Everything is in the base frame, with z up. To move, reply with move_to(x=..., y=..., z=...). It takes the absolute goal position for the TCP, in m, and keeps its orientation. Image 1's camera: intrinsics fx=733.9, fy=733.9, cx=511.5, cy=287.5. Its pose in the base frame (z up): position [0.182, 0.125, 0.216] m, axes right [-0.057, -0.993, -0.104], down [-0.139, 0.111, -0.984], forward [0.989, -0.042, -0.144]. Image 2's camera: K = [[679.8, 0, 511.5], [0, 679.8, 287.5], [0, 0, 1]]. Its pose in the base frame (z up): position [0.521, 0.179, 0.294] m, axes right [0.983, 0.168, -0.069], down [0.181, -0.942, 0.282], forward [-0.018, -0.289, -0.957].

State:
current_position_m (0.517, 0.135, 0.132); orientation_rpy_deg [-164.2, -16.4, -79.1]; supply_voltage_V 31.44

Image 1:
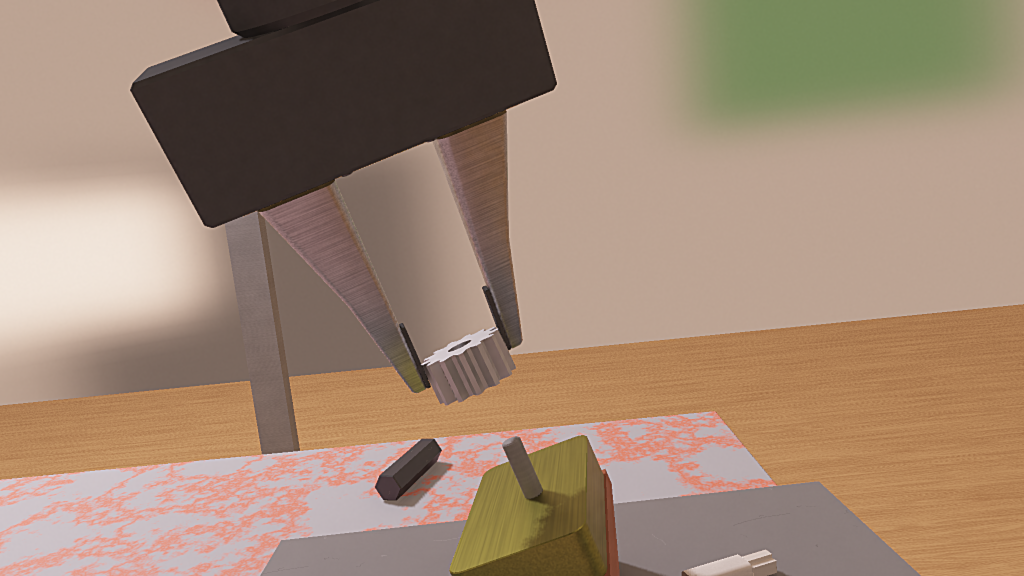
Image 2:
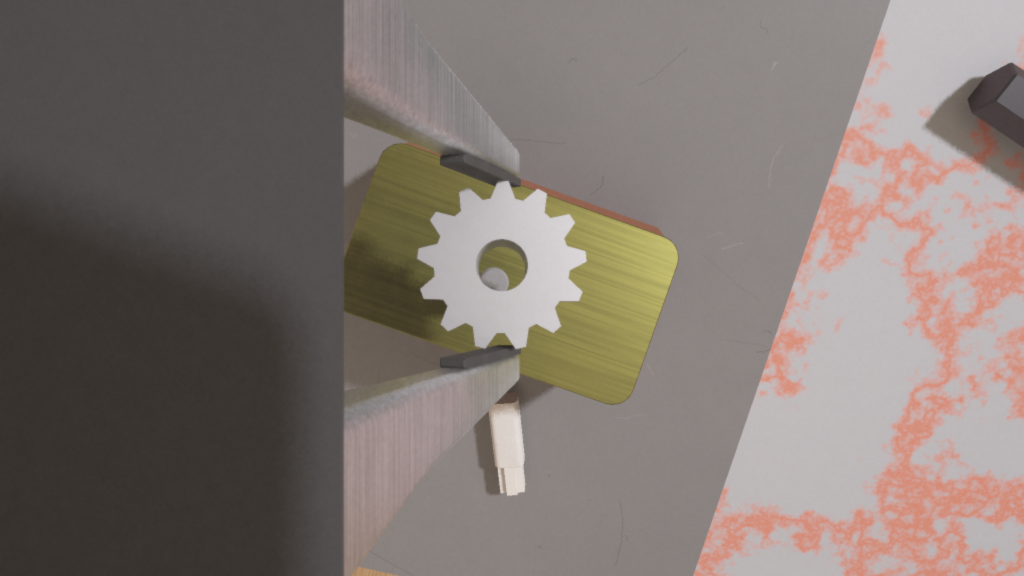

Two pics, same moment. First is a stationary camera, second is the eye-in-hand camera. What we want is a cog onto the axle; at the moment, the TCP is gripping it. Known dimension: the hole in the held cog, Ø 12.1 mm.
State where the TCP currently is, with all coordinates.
(0.517, 0.135, 0.132)
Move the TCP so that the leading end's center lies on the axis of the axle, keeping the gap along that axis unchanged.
move_to(x=0.516, y=0.132, z=0.133)
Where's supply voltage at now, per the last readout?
31.44 V
